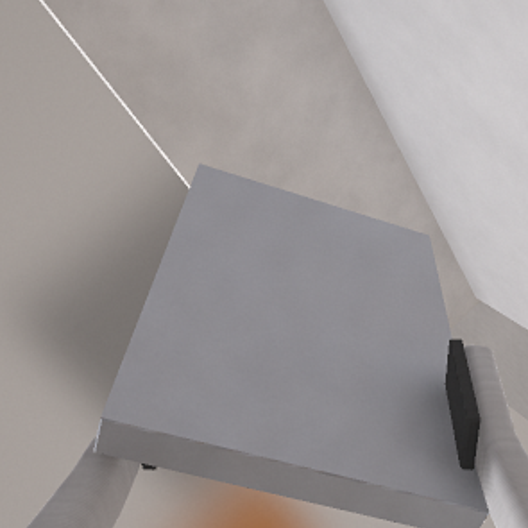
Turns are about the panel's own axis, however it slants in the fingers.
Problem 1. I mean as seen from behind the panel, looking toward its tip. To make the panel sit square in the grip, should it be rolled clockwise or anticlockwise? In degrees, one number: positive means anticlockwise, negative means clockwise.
19
